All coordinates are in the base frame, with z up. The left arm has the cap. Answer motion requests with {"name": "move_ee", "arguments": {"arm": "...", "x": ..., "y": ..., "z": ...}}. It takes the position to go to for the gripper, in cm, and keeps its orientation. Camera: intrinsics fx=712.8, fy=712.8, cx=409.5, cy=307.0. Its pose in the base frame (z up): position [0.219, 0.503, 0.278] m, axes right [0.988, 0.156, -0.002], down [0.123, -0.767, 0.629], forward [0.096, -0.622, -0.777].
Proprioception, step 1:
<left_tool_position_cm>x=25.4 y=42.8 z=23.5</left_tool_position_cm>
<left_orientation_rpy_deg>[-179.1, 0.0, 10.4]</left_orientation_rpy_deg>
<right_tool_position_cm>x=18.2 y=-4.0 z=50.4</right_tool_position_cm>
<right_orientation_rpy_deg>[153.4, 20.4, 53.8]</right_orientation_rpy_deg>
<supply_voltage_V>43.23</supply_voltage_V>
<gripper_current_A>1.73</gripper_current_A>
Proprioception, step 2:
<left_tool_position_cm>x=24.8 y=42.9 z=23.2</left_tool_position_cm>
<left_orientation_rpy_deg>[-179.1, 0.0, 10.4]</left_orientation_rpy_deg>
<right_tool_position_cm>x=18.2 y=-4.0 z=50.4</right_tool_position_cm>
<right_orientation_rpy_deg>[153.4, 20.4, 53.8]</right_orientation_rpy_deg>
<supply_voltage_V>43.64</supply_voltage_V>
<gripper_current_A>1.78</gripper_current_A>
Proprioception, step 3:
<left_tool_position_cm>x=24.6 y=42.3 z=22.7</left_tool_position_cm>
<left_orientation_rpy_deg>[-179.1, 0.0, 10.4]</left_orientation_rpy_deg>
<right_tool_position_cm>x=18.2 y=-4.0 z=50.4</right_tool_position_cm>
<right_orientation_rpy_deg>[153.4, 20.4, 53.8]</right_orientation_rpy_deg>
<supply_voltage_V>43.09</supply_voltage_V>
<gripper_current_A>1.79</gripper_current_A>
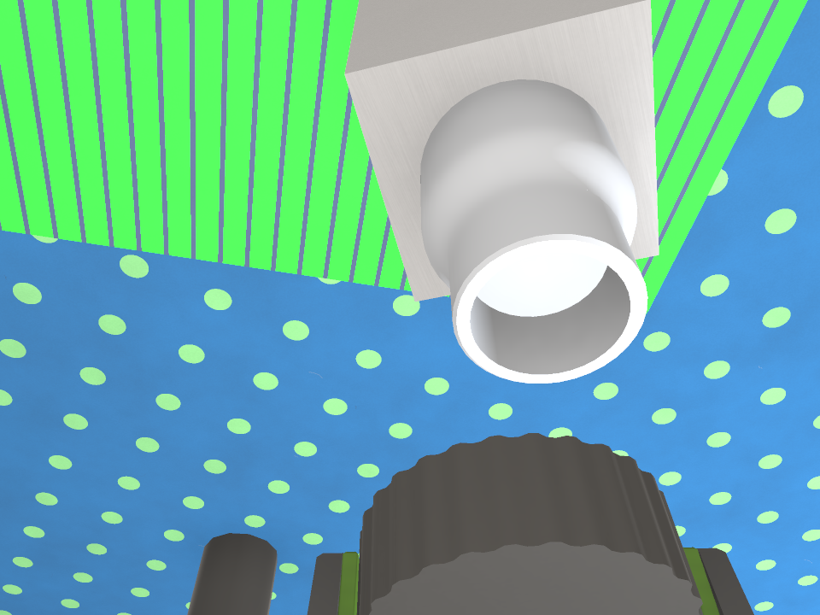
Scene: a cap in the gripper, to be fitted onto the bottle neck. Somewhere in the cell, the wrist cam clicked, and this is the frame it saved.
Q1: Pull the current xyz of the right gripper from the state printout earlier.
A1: x=18.2 y=-4.0 z=50.4
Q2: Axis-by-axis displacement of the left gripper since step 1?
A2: x=-0.8 y=-0.5 z=-0.8
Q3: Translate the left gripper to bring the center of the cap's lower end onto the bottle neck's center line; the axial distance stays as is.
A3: {"name": "move_ee", "arguments": {"arm": "left", "x": 25.7, "y": 42.6, "z": 22.7}}
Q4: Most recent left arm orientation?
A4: [-179.1, 0.0, 10.4]
